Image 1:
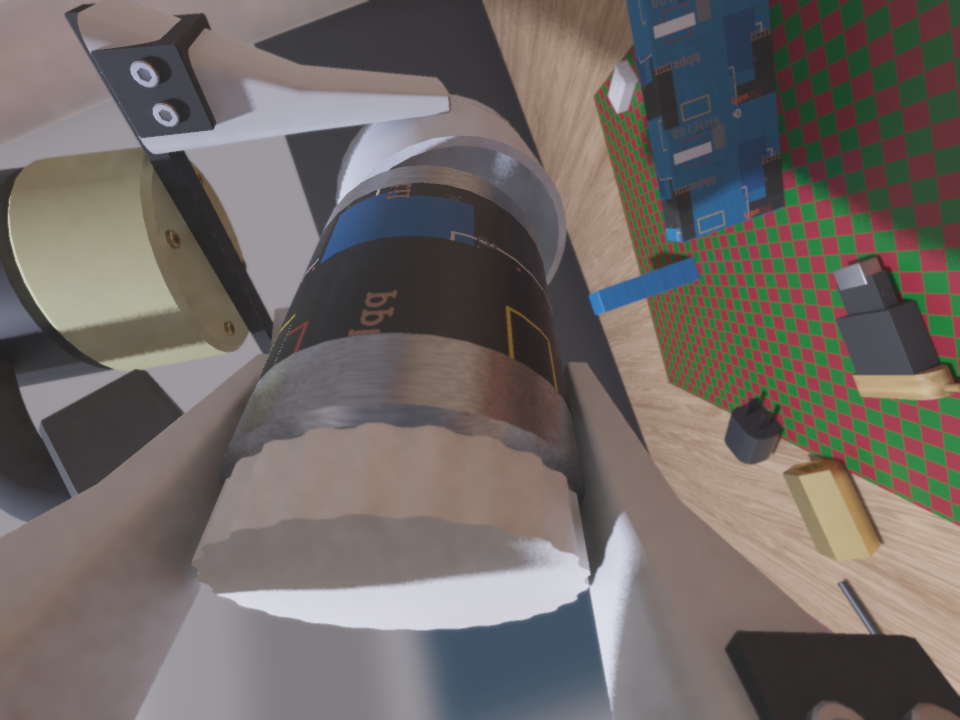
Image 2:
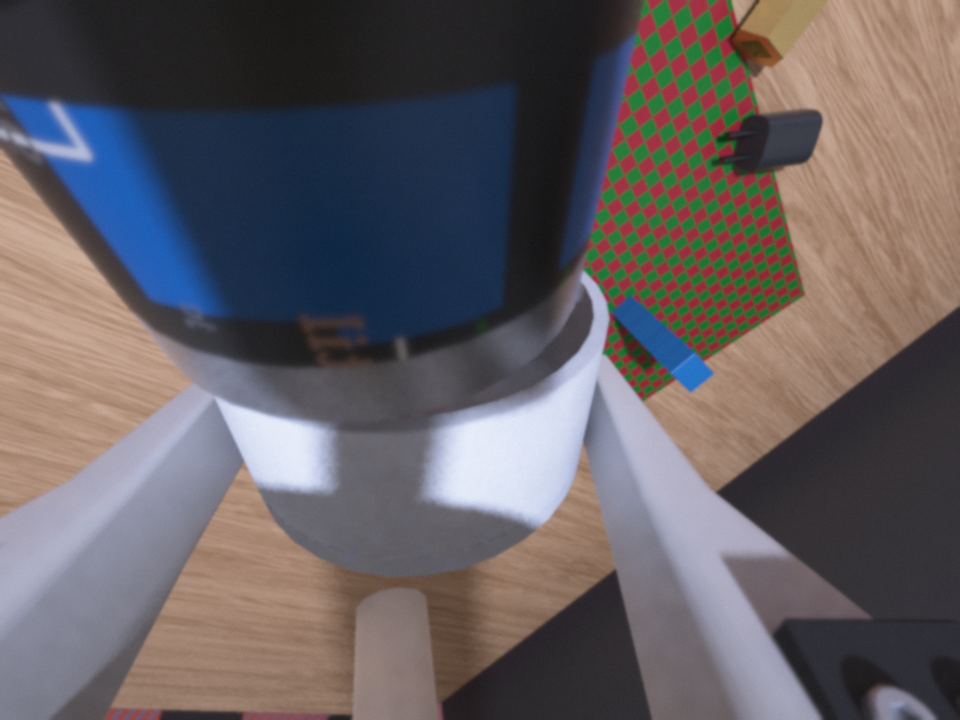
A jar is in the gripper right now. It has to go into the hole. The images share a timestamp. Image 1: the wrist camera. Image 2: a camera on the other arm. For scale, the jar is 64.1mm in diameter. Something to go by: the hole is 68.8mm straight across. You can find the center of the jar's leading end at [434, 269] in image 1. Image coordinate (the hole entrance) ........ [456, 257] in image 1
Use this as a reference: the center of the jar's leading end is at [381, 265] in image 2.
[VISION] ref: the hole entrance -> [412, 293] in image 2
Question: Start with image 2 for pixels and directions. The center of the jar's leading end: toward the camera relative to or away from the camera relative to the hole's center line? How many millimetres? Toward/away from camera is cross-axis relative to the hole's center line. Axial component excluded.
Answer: toward, 7.5 mm
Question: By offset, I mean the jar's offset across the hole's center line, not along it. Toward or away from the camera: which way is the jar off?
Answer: Toward the camera
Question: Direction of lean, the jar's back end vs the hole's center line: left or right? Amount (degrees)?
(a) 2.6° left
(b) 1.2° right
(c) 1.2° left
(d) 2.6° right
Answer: a
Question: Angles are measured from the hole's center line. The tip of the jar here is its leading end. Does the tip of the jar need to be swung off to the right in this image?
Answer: No.
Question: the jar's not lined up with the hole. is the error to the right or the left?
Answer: to the left
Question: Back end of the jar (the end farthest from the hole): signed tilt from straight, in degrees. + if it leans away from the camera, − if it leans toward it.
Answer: -11.6°
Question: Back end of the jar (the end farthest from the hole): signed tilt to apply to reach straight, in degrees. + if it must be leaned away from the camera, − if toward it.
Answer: 11.6°
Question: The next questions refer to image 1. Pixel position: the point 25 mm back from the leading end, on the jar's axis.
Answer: [428, 327]
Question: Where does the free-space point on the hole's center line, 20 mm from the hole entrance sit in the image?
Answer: [468, 295]
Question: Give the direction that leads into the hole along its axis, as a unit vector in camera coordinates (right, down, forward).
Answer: [-0.21, -0.72, 0.66]
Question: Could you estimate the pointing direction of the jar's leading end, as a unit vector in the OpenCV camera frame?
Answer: [-0.01, -0.74, 0.67]
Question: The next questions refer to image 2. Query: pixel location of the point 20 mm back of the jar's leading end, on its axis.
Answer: [355, 137]
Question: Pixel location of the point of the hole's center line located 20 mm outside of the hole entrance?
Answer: [402, 185]
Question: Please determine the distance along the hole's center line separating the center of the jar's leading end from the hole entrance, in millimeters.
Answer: 9.4 mm
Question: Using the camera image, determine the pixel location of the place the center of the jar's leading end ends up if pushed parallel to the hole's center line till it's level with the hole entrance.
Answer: [387, 315]
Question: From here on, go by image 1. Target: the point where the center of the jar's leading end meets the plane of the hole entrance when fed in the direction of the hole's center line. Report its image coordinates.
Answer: [429, 252]
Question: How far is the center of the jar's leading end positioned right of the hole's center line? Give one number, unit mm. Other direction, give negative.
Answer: -7.8
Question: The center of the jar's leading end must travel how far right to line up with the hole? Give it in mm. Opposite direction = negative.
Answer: 7.8
